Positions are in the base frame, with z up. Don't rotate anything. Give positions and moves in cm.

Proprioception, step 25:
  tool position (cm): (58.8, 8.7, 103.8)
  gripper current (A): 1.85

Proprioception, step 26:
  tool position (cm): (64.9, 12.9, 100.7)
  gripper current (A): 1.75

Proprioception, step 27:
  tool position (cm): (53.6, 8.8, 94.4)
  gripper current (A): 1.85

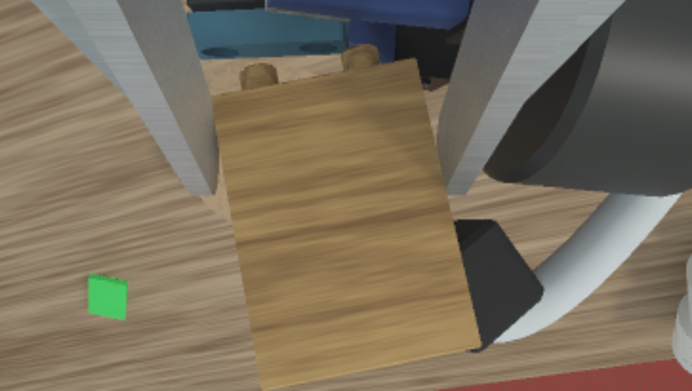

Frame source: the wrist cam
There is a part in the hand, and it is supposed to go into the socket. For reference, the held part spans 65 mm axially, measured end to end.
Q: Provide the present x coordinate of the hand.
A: 53.6 cm
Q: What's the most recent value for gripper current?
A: 1.85 A
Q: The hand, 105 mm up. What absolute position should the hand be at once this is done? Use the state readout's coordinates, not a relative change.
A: (53.6, 8.8, 104.9)
